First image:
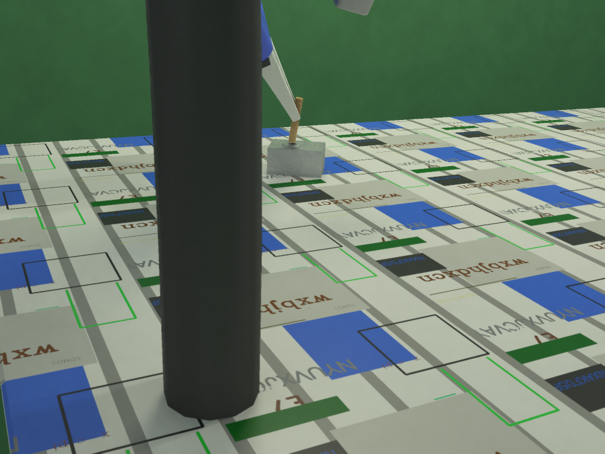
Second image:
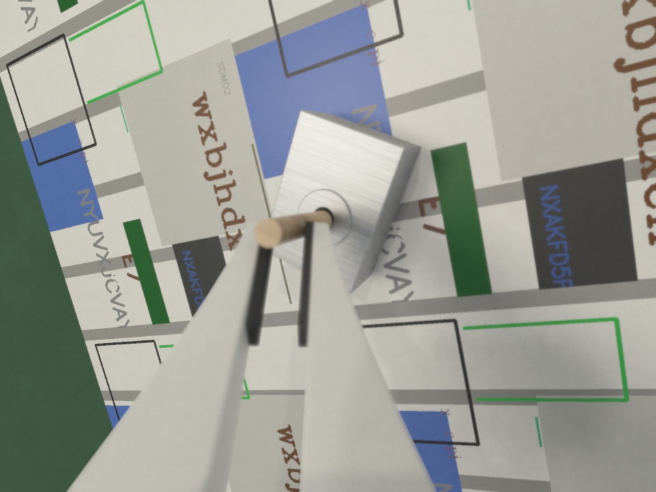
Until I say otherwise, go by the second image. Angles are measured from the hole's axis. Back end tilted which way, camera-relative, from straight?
Toward the camera.
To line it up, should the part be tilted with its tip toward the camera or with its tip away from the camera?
Tilt it 8° with its tip toward the camera.
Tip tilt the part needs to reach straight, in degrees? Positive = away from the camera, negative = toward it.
-8°
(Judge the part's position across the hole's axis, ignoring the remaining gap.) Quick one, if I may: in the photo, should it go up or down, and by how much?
Up, 0.7 mm
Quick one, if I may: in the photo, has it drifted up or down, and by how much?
Down, 0.7 mm
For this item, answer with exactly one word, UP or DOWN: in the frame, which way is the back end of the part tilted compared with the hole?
UP
